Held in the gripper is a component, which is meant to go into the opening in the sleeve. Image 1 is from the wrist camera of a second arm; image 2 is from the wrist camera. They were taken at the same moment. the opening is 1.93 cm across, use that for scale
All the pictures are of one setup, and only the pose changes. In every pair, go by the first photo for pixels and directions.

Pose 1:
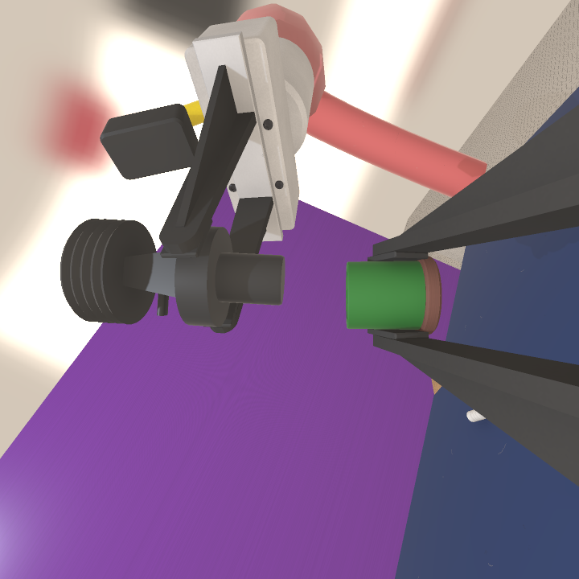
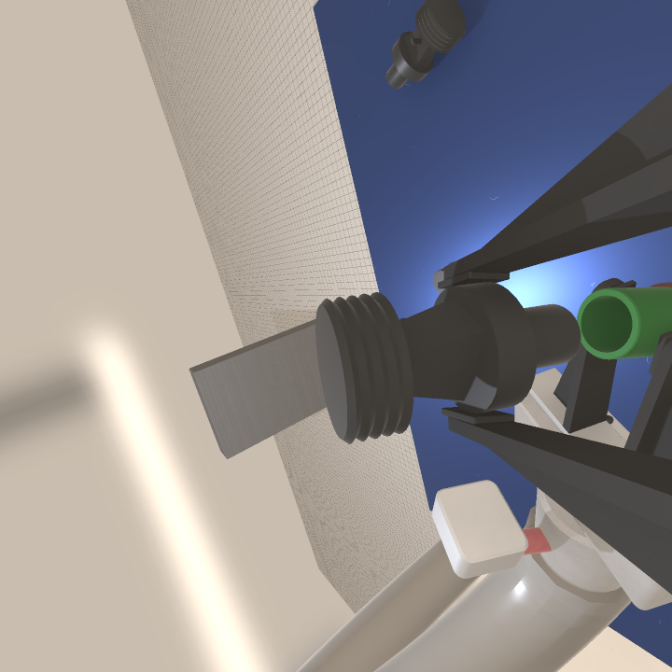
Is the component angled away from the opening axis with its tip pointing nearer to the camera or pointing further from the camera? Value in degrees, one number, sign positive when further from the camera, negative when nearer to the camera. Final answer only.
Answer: 5
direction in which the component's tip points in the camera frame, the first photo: [1.00, 0.05, -0.06]
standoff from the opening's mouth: 2.34 cm

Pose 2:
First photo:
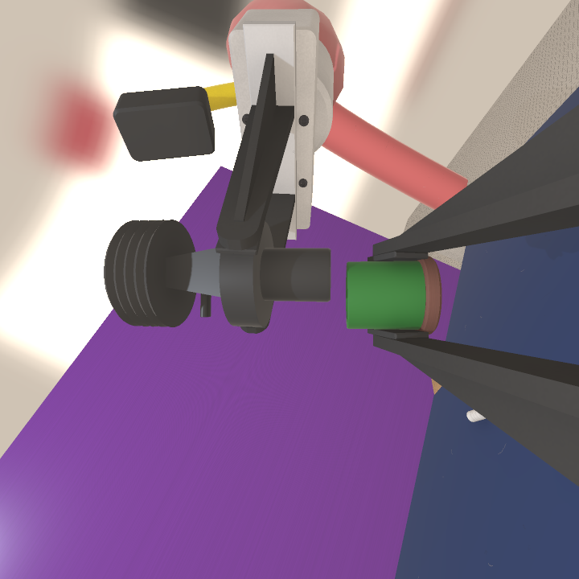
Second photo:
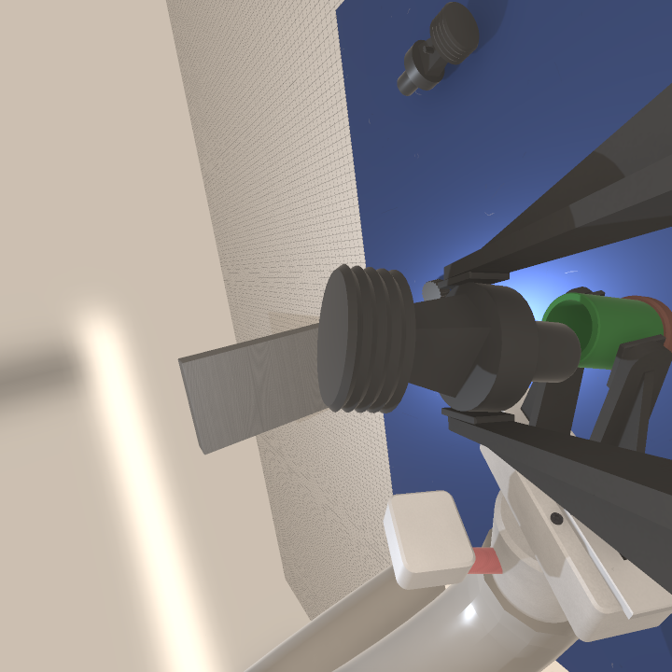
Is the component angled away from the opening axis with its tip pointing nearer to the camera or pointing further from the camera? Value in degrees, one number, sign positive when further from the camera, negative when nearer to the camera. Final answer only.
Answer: 0
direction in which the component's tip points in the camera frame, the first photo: [0.99, 0.01, -0.14]
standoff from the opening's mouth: 0.57 cm
